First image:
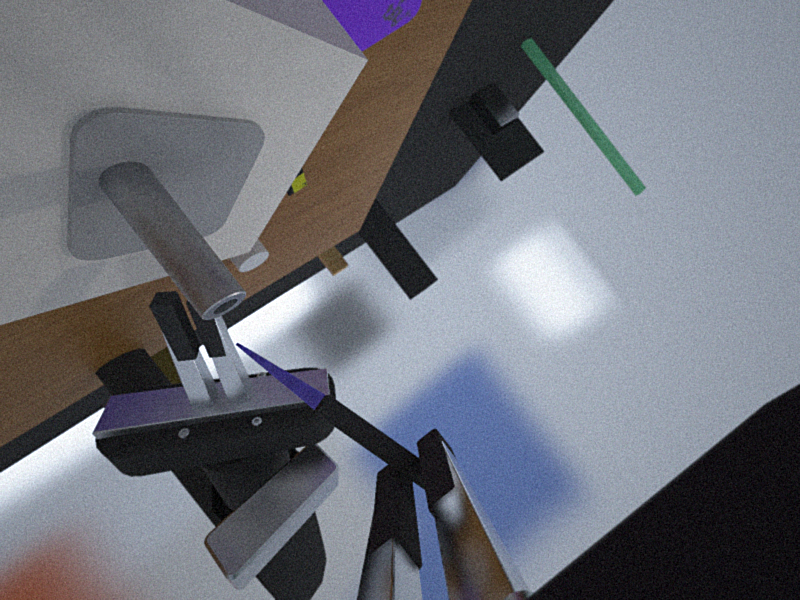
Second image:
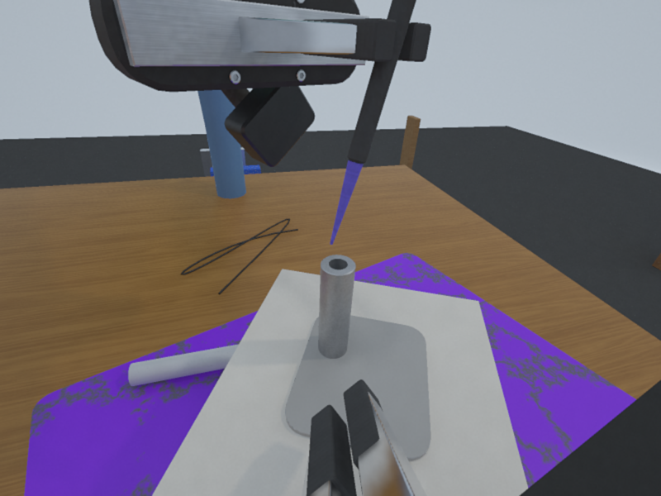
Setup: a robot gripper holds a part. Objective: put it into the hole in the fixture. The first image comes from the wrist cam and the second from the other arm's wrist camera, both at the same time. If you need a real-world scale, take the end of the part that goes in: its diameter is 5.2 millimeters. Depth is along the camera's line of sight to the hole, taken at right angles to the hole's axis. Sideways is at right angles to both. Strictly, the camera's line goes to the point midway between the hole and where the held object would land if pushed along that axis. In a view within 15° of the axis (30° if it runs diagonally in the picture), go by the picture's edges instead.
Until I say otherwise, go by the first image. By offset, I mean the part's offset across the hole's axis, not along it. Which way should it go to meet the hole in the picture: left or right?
Right
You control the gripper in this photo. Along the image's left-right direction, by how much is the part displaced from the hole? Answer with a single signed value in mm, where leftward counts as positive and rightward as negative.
+3.8 mm
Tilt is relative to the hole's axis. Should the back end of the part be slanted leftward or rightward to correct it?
It should be slanted leftward.
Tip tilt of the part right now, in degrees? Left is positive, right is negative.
+16°
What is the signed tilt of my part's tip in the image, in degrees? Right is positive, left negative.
-16°
